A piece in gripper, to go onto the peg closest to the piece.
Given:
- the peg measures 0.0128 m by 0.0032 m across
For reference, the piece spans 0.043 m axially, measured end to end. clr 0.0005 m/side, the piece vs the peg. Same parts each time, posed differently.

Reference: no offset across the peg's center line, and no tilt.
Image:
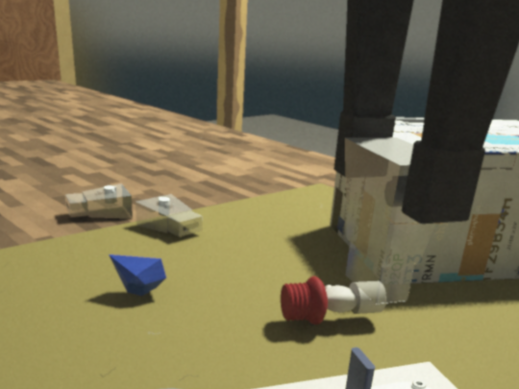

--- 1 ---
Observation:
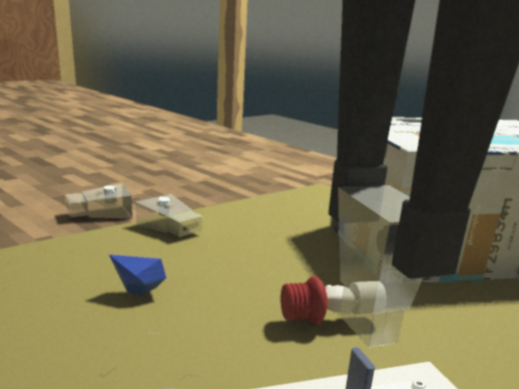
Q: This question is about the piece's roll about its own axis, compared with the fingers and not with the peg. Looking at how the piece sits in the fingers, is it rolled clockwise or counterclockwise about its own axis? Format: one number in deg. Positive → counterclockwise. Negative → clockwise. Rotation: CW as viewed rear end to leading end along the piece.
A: 0
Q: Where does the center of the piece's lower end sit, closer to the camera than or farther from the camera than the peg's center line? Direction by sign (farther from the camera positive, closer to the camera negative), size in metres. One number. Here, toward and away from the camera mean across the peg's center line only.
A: -0.0001
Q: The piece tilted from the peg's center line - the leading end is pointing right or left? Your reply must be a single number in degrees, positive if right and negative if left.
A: 0
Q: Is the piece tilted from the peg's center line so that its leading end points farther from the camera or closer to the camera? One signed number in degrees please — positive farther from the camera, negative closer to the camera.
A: 0
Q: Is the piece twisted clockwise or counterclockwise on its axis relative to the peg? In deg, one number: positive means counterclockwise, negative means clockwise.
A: 0
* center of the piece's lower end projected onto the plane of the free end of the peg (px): (362,357)
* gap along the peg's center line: 0.0114 m
